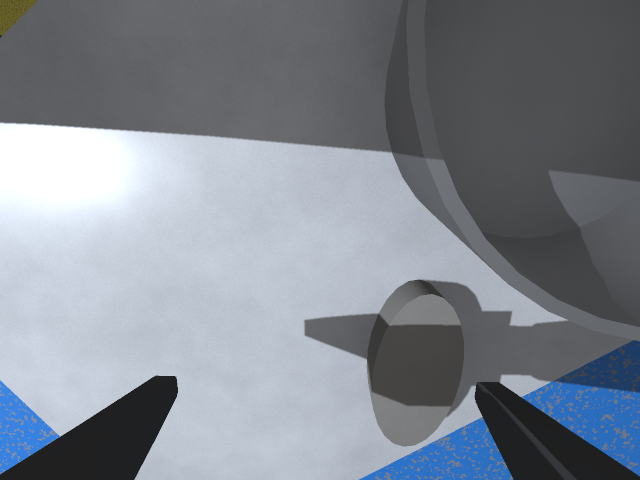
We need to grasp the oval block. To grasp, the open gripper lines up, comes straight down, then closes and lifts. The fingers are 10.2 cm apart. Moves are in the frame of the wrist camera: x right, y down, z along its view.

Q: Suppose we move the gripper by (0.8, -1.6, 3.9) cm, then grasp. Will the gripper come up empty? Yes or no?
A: Yes

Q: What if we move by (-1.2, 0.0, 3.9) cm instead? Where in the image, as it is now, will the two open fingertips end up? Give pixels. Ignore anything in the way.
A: (192, 343) and (406, 347)

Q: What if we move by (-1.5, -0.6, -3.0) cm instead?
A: (53, 419) and (480, 429)

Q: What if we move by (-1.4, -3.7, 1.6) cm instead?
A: (160, 272) and (417, 275)

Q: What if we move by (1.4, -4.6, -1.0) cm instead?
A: (204, 252) and (537, 256)

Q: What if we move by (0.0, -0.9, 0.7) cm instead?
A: (186, 351) and (465, 355)

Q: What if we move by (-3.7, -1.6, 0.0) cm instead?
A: (70, 338) and (366, 343)
